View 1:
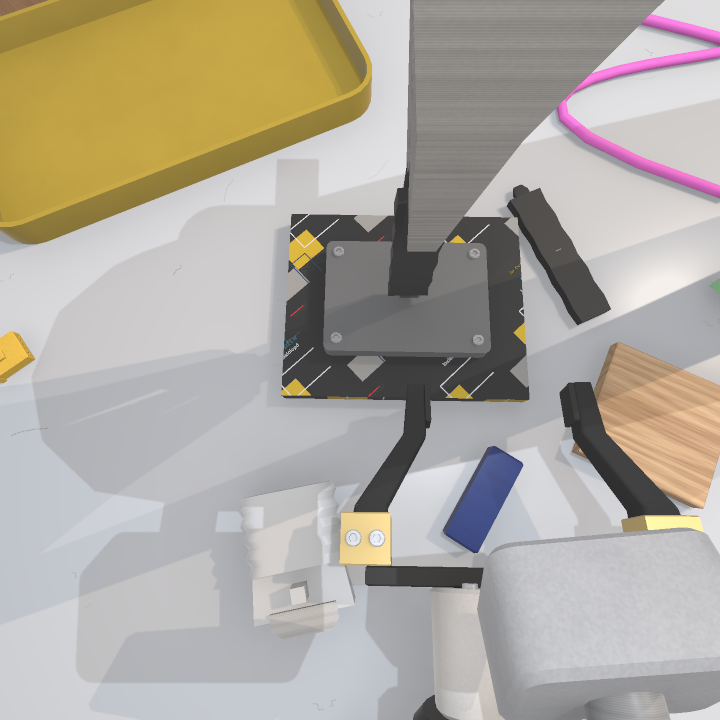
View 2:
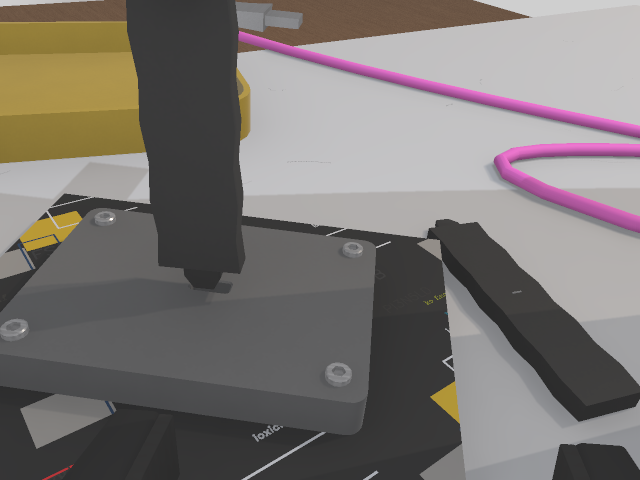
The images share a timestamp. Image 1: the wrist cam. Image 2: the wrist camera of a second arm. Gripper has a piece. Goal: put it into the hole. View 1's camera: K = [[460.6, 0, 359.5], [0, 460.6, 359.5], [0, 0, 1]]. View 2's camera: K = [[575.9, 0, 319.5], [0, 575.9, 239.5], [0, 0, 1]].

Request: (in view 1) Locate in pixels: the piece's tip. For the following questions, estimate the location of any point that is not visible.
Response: [406, 295]
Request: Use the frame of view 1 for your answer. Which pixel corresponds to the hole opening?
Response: [409, 293]
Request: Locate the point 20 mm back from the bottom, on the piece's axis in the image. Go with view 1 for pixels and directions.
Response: [410, 276]
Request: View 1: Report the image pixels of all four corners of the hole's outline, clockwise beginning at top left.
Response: [399, 289], [418, 289], [418, 297], [399, 297]
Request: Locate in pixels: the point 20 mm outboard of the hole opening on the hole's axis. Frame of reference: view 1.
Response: [414, 274]
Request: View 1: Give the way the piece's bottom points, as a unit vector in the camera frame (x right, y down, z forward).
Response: [0.03, 0.23, 0.97]
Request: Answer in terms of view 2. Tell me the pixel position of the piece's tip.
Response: [204, 286]
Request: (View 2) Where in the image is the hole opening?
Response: [210, 285]
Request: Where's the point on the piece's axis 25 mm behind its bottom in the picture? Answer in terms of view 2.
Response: [196, 179]
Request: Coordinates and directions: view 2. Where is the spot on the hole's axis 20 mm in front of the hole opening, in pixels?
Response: [207, 203]
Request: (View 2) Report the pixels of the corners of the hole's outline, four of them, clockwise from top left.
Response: [193, 277], [232, 282], [228, 293], [188, 287]
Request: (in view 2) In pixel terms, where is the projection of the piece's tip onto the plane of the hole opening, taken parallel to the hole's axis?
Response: [204, 286]
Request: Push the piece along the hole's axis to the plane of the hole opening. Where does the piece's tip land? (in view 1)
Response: [406, 295]
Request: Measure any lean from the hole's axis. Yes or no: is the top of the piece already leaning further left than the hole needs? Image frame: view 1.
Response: yes
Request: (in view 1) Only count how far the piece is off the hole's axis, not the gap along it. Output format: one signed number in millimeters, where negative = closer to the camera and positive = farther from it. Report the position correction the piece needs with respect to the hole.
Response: 1.0
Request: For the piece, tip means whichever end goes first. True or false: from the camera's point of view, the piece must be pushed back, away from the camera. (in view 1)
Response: True
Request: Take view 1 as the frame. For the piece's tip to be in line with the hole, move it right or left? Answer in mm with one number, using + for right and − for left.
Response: 0.8
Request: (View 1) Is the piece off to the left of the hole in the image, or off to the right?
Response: It's off to the left.
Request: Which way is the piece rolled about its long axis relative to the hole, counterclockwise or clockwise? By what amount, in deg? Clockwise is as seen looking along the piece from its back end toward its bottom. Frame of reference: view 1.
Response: 1.0 degrees counterclockwise
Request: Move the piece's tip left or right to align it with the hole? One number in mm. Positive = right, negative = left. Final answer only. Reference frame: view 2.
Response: 1.3
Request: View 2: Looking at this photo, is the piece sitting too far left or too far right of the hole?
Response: It's sitting too far left.
